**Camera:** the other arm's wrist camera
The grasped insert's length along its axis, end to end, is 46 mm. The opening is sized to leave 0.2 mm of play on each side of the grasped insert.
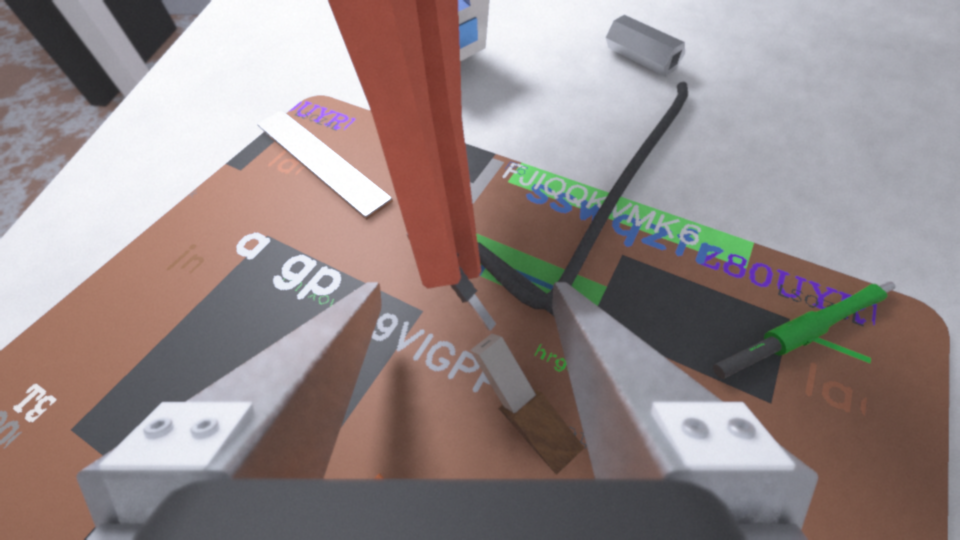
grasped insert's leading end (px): (492, 327)
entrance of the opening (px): (485, 343)
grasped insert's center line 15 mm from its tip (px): (469, 296)
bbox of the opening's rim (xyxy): [480, 339, 491, 347]
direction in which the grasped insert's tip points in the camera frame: [0.55, 0.79, 0.28]
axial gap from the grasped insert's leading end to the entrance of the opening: 2.6 mm
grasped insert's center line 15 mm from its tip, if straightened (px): (472, 293)
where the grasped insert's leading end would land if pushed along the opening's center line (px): (495, 333)
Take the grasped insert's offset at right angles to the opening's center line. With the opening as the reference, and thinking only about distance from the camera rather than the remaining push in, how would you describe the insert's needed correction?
Closer to the camera
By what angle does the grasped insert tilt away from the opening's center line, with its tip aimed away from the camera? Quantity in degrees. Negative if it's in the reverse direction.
1.2
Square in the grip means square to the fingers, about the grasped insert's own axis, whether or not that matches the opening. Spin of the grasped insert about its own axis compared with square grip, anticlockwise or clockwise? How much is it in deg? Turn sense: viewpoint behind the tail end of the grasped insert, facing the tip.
Can't tell exactly from this view: somewhere between 66.0° clockwise and 20.0° clockwise. I'd look again from closer, or from another side.
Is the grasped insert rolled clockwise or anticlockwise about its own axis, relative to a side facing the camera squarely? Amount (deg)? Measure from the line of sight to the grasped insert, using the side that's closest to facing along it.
Can't tell exactly from this view: somewhere between 13.0° anticlockwise and 59.0° anticlockwise. I'd look again from closer, or from another side.
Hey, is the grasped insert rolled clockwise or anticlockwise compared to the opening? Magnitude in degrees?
Can't tell exactly from this view: probably between 10.0° anticlockwise and 56.0° anticlockwise. I'd look again from closer, or from another side.
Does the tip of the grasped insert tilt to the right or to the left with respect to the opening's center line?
right
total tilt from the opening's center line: 5.2°
